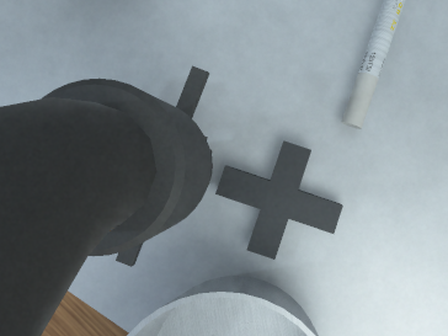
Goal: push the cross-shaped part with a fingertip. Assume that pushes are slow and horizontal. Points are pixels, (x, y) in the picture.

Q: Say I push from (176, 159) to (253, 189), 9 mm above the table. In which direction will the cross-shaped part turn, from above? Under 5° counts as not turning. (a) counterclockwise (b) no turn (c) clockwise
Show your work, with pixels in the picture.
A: In the picture, it goes mostly right.
The center of mass is at (279, 199).
The push's line passes through the center of mass.
Pushing right, through the center of mass, slides it with almost no turn.
Answer: b
